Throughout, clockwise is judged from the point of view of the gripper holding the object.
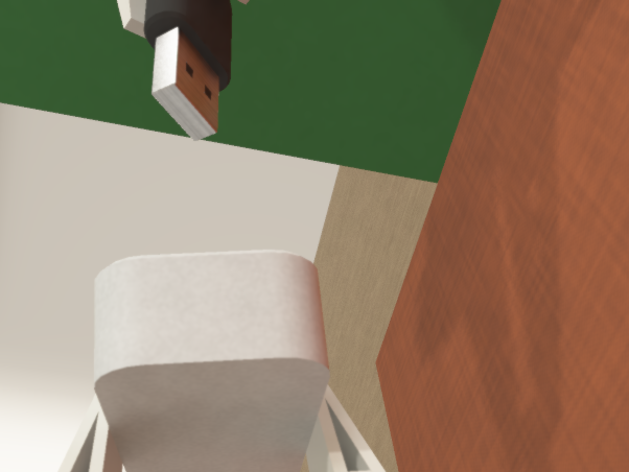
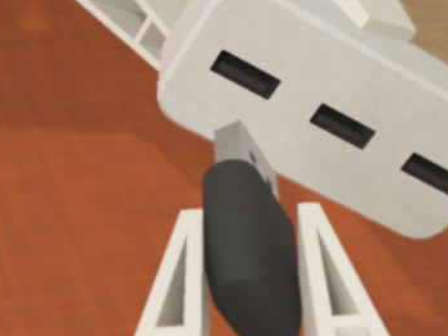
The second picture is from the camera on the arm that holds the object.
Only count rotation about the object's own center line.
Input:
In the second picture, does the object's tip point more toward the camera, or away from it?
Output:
Away
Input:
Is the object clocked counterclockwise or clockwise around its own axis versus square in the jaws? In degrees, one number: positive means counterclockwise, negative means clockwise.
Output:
25
